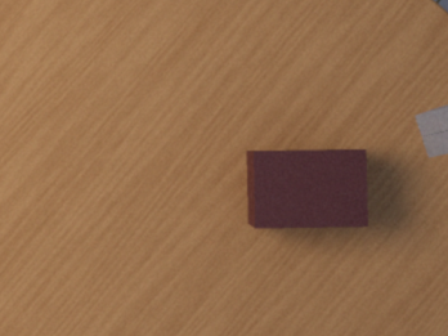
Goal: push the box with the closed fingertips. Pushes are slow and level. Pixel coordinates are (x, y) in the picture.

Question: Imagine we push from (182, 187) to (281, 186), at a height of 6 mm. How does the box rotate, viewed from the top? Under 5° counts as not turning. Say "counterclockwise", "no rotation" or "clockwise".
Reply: no rotation
